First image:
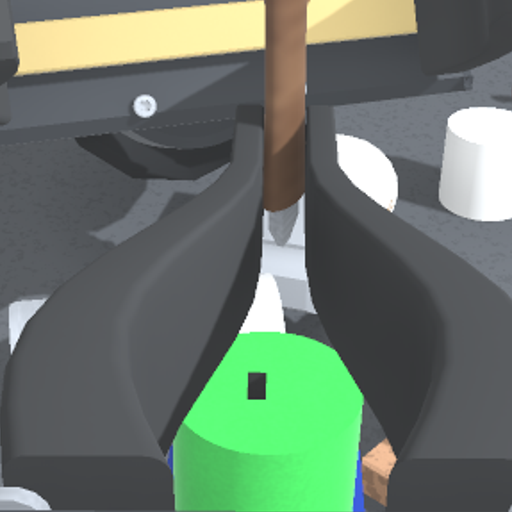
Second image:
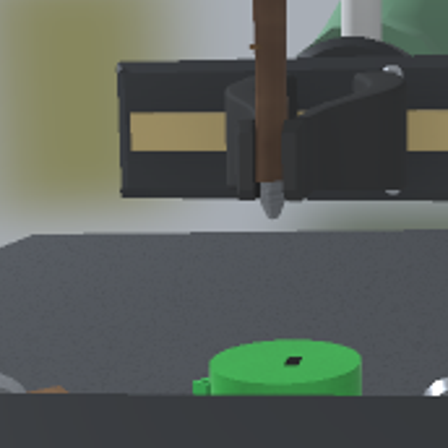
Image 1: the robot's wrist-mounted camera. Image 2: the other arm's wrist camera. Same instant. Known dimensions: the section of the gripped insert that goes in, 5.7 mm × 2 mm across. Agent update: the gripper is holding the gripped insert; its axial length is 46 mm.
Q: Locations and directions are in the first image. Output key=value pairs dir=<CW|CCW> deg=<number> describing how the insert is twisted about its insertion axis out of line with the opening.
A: dir=CW deg=22

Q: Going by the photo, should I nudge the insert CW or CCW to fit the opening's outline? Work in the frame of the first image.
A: Nudge it 22° CCW.

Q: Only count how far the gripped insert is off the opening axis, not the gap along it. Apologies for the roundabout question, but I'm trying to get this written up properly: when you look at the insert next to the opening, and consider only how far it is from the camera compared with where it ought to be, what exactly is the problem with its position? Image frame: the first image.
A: It's too close to the camera

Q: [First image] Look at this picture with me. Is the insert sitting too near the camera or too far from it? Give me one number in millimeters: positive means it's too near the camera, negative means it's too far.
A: +2 mm

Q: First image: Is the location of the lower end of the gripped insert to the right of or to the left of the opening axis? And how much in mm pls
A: Right, 3 mm

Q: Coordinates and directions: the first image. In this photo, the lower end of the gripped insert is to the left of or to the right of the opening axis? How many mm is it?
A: Right, 3 mm

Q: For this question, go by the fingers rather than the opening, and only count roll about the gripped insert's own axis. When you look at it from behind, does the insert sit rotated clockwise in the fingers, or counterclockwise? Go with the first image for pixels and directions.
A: clockwise

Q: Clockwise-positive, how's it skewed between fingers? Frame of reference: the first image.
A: +22°
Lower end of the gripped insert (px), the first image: (283, 242)
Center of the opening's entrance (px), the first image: (256, 385)
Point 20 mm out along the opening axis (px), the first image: (260, 275)
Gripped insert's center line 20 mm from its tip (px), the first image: (285, 106)
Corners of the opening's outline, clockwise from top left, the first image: (248, 372), (266, 372), (265, 399), (246, 399)
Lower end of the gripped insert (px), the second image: (273, 218)
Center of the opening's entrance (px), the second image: (293, 361)
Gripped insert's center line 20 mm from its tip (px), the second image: (271, 112)
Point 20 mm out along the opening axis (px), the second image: (289, 257)
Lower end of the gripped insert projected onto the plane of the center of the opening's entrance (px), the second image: (279, 357)
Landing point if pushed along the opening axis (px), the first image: (277, 395)

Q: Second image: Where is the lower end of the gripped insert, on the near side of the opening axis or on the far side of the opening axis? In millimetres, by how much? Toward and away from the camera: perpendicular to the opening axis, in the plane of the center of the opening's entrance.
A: Far side, 3 mm

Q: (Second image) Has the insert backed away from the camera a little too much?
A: Yes
